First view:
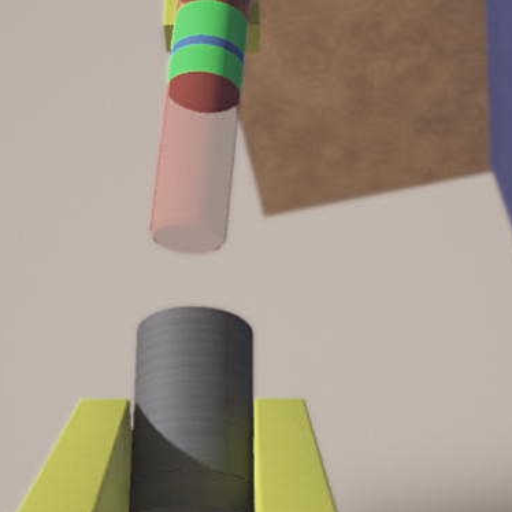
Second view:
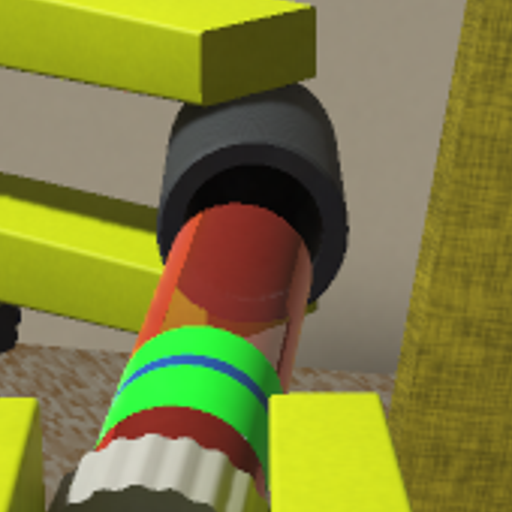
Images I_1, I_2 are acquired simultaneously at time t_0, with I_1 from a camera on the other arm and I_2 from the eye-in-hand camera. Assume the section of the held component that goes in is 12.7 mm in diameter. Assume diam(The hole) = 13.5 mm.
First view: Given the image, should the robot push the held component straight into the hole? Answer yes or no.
No. Tilt the held component's rear end 4.7 deg left and 6.5 deg to the far side, pivoting on its tip. Move the held component 1.6 mm right and 0.9 mm to the far side. Then push it straight in.
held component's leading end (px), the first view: (187, 240)
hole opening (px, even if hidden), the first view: (195, 331)
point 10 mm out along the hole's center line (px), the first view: (196, 274)
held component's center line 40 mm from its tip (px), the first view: (210, 28)
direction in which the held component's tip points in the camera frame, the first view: [-0.08, 0.96, -0.28]
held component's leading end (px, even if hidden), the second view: (241, 267)
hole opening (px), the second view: (252, 232)
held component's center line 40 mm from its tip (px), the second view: (178, 479)
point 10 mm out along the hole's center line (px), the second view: (252, 263)
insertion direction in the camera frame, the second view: [0.00, -0.35, 0.94]
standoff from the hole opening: 15.8 mm
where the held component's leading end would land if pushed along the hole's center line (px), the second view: (242, 217)
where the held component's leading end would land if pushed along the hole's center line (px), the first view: (185, 328)
